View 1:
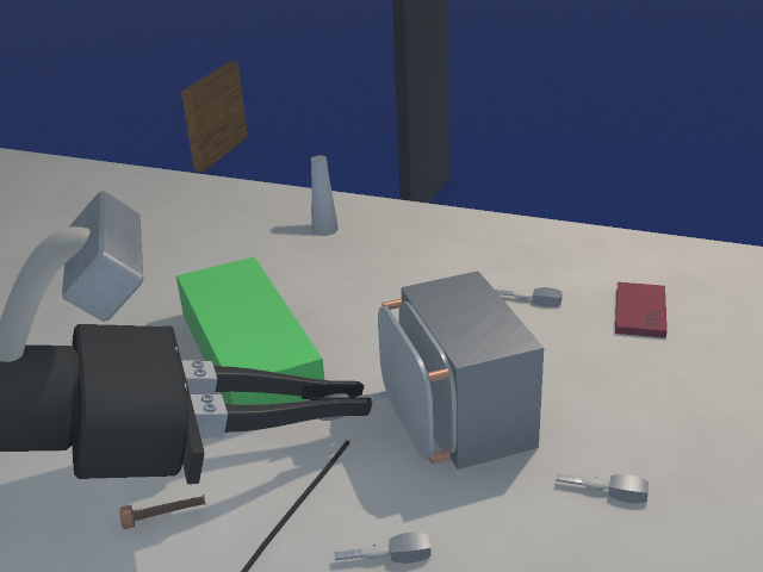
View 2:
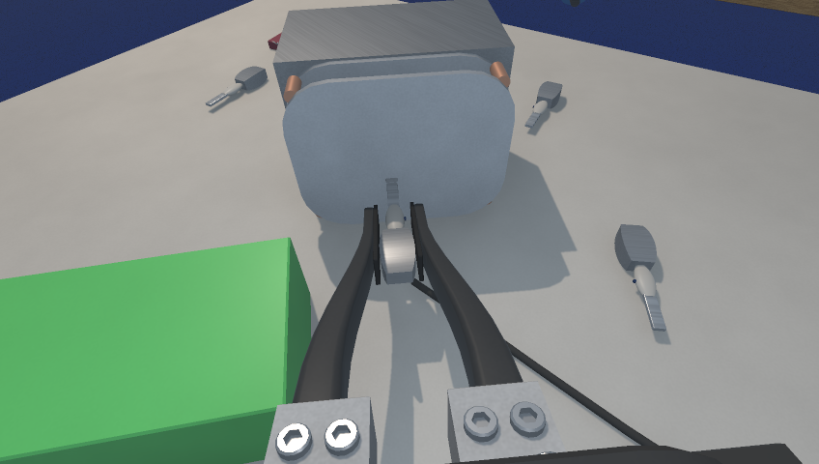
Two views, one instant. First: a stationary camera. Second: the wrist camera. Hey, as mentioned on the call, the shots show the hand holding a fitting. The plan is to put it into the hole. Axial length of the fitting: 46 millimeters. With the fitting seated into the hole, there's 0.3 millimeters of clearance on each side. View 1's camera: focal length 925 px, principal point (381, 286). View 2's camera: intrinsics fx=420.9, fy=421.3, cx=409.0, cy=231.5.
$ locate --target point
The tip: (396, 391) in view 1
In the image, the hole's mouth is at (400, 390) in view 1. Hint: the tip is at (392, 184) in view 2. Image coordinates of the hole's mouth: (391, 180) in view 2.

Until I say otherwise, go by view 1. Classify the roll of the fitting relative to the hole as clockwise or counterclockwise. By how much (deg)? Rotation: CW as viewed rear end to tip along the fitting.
0 deg
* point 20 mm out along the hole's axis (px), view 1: (366, 399)
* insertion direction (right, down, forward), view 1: [0.95, -0.20, 0.24]
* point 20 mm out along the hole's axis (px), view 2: (394, 215)
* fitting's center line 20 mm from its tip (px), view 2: (394, 220)
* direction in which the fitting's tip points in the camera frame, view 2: [-0.08, -0.73, 0.68]
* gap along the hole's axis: 2.4 mm
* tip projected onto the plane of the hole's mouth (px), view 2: (391, 180)
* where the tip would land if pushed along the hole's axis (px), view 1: (400, 390)
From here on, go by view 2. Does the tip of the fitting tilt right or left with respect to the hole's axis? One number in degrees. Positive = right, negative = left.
0
